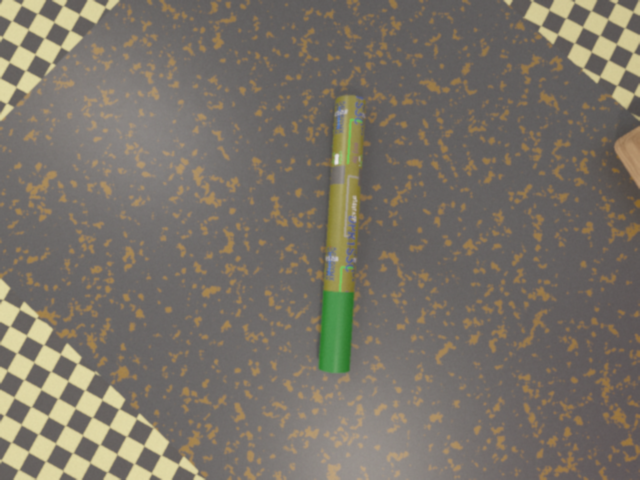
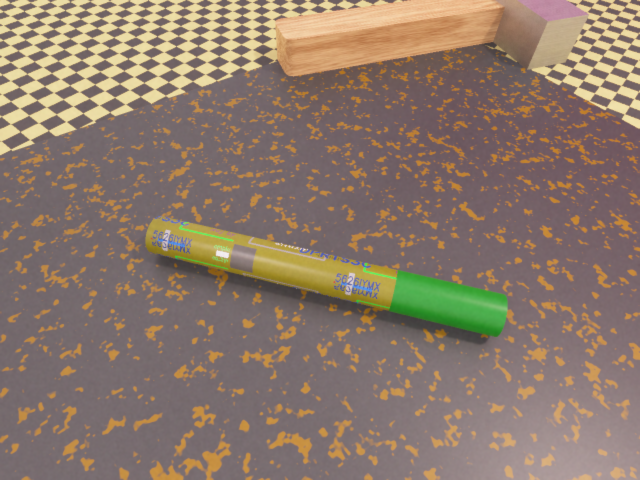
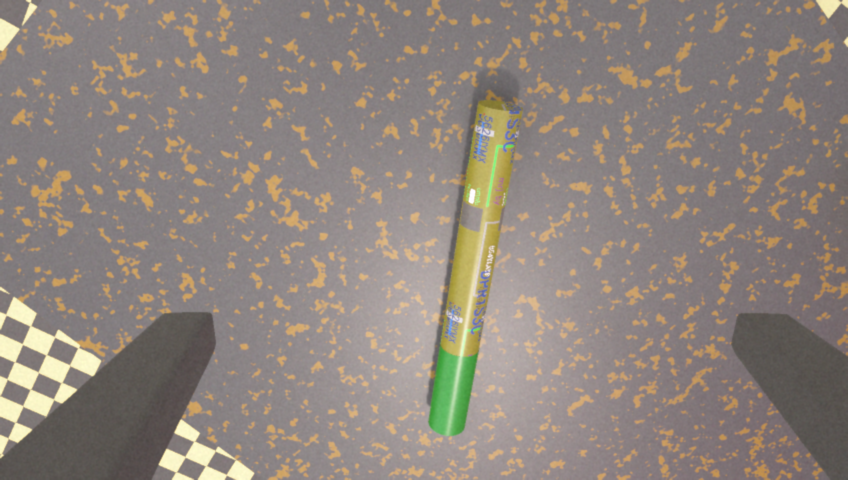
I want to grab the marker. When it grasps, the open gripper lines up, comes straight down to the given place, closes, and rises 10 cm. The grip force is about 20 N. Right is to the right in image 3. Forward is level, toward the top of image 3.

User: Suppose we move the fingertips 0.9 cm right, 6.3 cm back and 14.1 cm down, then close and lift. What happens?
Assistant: It's held firmly, and lifts cleanly.
